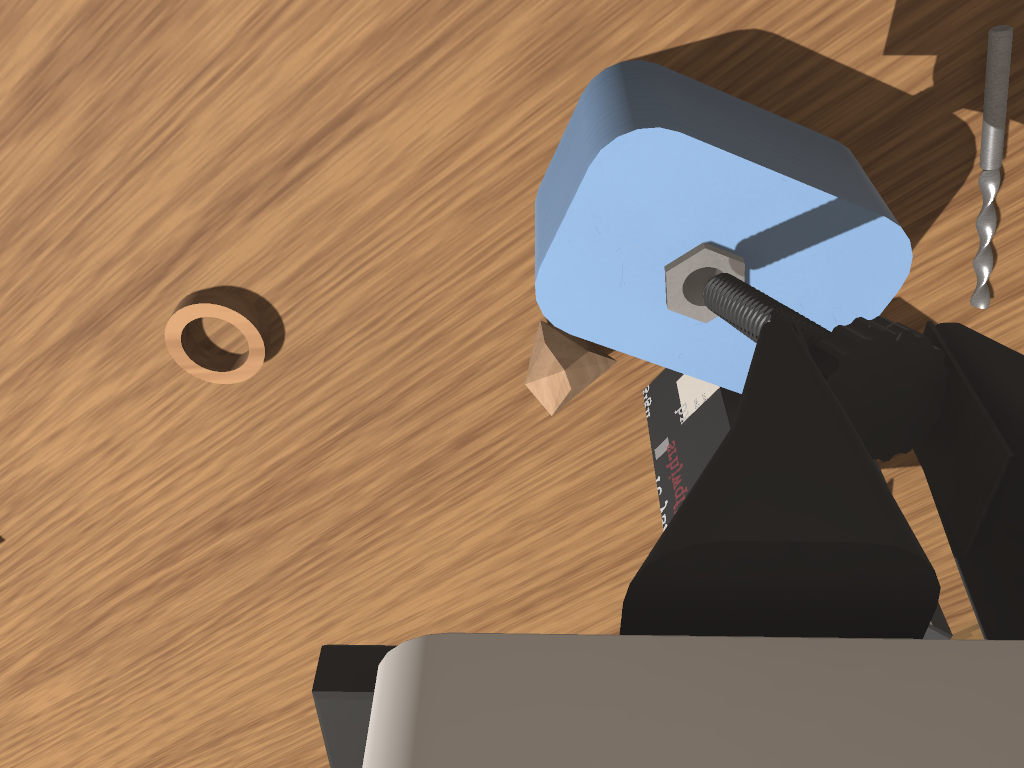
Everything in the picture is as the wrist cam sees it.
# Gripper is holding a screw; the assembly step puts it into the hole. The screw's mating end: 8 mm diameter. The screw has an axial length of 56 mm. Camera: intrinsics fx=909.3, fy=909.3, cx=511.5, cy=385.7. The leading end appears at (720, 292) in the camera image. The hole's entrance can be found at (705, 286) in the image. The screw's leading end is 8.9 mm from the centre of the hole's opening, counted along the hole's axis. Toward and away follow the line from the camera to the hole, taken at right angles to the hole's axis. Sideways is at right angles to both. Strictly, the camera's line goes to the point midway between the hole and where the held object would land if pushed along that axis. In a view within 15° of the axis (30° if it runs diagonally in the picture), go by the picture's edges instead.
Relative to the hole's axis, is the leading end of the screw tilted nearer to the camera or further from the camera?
further
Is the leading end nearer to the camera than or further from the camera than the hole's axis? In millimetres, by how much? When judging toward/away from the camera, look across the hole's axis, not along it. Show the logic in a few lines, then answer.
Leading end at (720, 292), hole at (705, 286)
Gap along the axis ≈ 8.9 mm
Pushed straight in, it lands at (713, 268)
Its miss has a component of 15.3 px nearer to the camera
Scale that way ≈ 4.19 px/mm
Offset = 15.3 / 4.19 = 3.7 mm
Answer: nearer, 3.7 mm
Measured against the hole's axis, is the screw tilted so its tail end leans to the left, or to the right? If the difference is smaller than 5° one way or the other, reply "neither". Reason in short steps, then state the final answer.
Leading end at (720, 292)
50 mm back along its center line: (860, 381)
If it were straight, that would be at (775, 473)
The difference has a component of 105.8 px to the right
At about 7.24 px/mm, that's 105.8 / 7.24 = 14.6 mm
Its tail end leans asin(14.6 / 50) = 17° that way, so its leading end points to the left
Answer: right
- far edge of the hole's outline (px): (710, 305)
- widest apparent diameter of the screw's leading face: 41 px
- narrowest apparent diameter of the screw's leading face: 36 px
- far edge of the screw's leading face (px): (727, 309)
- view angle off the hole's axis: 33°
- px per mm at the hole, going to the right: 5.1
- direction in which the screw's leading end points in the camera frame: [-0.18, -0.35, 0.92]
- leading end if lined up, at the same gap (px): (712, 311)
